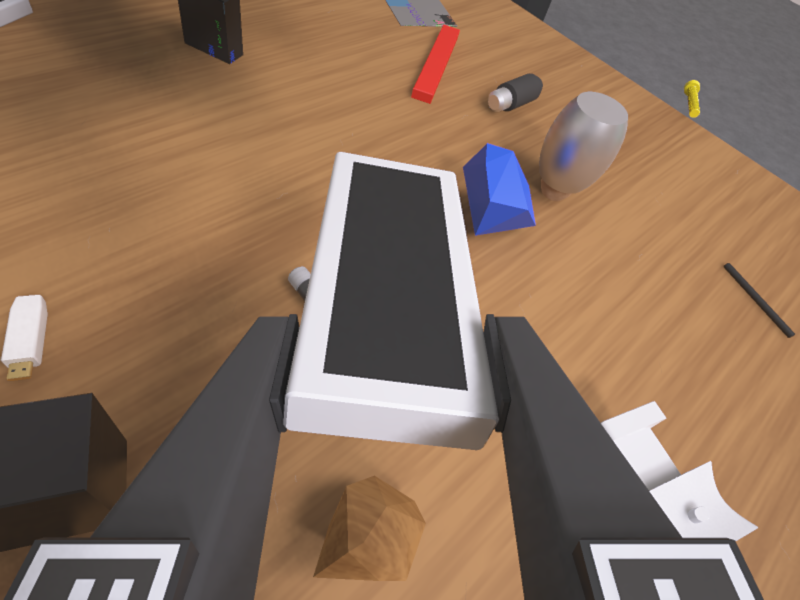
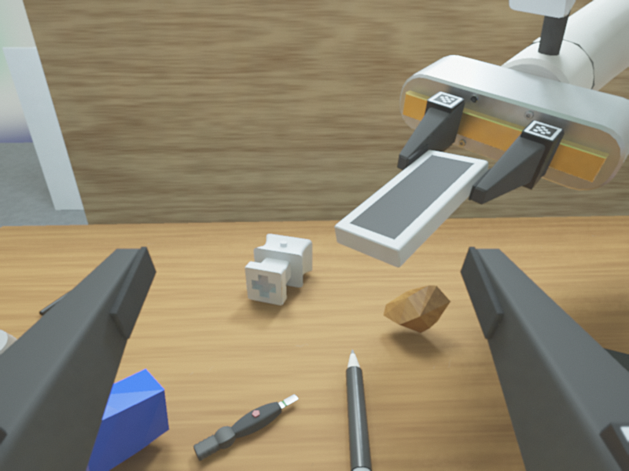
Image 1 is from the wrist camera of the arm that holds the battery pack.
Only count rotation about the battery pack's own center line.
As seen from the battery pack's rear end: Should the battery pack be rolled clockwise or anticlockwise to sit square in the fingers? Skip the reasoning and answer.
Anticlockwise
